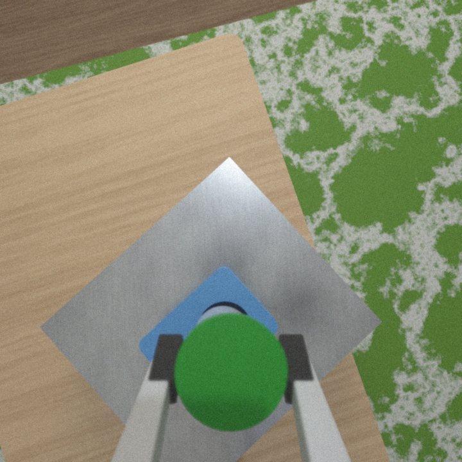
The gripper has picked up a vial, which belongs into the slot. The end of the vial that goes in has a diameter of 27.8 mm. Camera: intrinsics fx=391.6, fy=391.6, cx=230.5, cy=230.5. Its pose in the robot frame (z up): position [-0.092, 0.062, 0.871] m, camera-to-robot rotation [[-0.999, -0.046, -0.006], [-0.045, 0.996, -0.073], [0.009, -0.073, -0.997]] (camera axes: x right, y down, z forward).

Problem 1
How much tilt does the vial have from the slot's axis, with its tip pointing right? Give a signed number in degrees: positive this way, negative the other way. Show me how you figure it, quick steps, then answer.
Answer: Tip at [222, 334]
50 mm back along its center line: [227, 352]
If it were straight, that would be at [221, 359]
The difference has a component of 5.9 px right
At about 2.69 px/mm, that's 5.9 / 2.69 = 2.2 mm
Its tail end leans asin(2.2 / 50) = 3° that way, so its tip points left
Final answer: -3

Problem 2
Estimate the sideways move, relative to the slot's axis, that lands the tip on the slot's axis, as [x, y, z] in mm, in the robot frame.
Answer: [-0.9, -0.6, 0.0]

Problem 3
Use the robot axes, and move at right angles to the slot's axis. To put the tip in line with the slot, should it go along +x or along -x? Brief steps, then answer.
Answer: Move right ≈ 1.0 mm, along [-1.00, -0.05, 0.00]
Move down in the image ≈ -0.5 mm, along [-0.05, 1.00, 0.00]
x: 1.0 × -1.0 + -0.5 × -0.05 = -1.0 mm
Final answer: -x

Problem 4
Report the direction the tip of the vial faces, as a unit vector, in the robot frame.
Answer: [0.04, 0.05, -1.00]

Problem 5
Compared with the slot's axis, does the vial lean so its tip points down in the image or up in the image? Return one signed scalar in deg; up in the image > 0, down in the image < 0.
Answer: -3
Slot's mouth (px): [224, 328]
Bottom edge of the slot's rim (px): [224, 355]
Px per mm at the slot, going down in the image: 1.9
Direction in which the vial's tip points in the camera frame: [-0.05, 0.12, 0.99]
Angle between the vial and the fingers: 31°

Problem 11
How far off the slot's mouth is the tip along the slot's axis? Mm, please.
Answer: Hard to tell when looking along the axis: about 0 to 21 mm. A side view would help.
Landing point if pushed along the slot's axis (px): [223, 329]
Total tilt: 4°
